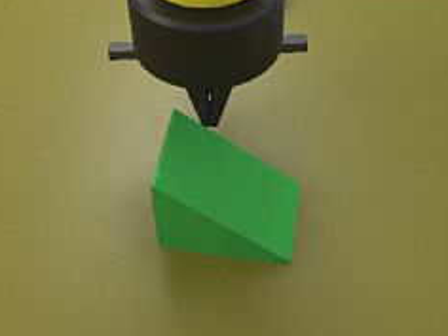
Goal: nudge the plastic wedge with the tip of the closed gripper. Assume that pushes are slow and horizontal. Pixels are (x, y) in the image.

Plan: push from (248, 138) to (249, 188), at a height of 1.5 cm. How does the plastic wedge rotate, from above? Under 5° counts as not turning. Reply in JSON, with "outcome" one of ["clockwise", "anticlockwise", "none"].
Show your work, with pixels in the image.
In the image, it goes mostly down.
The center of mass is at (211, 193).
The push's line passes right of the center of mass.
Pushing down, right of the center of mass, turns it clockwise.
Answer: {"outcome": "clockwise"}
